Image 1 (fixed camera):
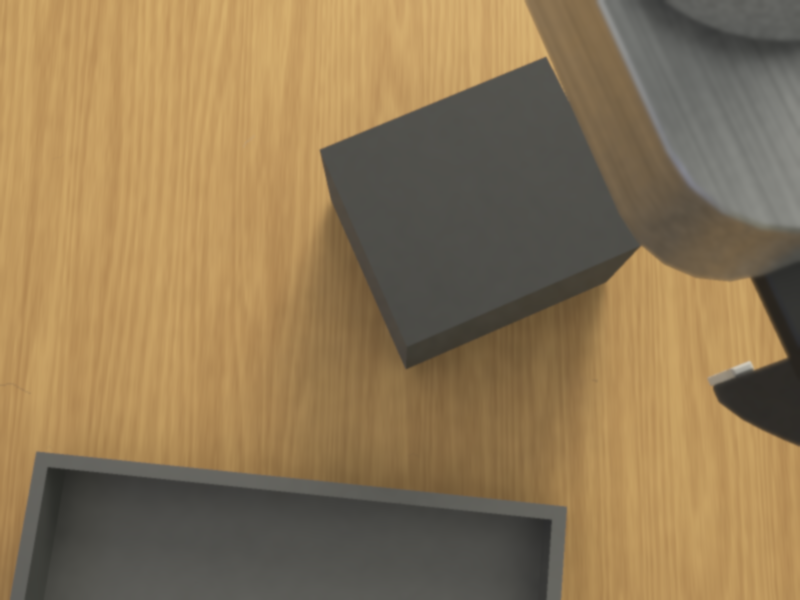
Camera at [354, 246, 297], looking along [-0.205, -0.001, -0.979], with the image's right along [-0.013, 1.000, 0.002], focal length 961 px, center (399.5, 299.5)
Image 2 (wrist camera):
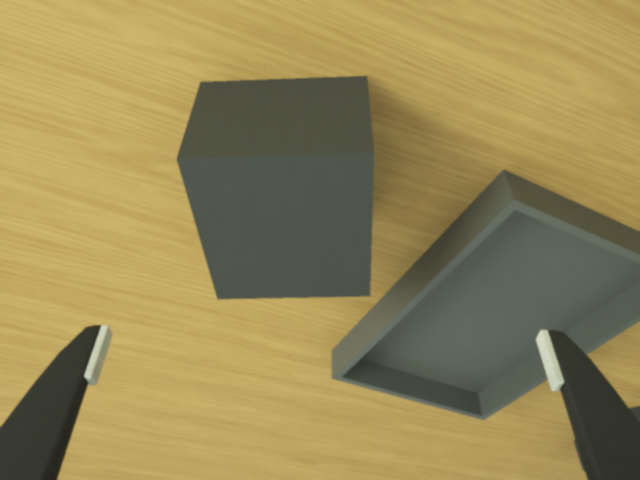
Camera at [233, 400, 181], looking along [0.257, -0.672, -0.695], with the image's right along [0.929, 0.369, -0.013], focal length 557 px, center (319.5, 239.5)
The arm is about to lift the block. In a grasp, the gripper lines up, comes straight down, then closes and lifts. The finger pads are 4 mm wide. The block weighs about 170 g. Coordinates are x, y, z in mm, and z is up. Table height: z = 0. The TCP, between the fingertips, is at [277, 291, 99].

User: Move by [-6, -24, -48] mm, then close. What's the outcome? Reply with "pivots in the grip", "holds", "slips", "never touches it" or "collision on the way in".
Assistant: never touches it

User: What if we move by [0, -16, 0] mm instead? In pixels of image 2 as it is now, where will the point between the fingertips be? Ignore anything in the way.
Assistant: [302, 362]

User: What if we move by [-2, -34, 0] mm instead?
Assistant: [275, 392]

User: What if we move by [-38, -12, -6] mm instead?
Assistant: [168, 302]

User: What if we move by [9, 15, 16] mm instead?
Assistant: [387, 365]

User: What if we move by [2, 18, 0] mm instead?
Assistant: [360, 291]

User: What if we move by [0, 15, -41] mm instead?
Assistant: [344, 183]
